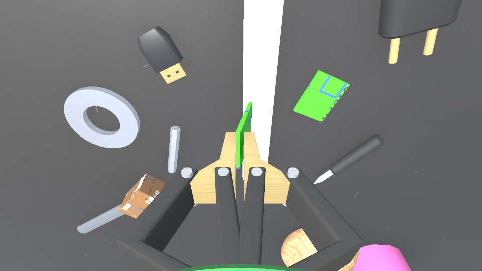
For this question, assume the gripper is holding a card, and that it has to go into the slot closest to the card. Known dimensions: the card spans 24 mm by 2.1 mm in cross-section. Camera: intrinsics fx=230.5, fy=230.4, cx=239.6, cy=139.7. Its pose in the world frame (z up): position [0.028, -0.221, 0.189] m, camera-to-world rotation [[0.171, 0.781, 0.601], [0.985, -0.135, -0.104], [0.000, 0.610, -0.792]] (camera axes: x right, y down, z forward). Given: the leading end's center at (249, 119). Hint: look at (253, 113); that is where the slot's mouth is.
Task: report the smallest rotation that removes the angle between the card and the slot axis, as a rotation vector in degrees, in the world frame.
[-12, 3, 0]
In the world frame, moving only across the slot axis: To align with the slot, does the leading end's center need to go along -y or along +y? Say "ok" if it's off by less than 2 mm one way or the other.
+y
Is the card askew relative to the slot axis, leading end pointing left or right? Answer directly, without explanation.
right
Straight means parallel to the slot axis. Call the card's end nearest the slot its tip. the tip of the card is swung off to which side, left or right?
right
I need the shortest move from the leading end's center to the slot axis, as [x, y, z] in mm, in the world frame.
[0.4, 2.5, 0.0]
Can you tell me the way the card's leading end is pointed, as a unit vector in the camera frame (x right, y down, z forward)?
[0.22, -0.59, 0.78]
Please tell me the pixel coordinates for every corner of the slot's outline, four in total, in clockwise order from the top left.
(251, 95), (256, 95), (254, 128), (250, 128)
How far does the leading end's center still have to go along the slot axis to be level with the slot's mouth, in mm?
8 mm
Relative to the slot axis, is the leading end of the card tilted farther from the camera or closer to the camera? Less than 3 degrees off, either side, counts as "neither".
neither
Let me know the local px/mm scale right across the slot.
1.5
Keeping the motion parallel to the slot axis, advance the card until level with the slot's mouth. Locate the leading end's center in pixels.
(249, 113)
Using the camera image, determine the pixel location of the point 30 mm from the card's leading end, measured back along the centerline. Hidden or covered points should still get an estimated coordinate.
(239, 149)
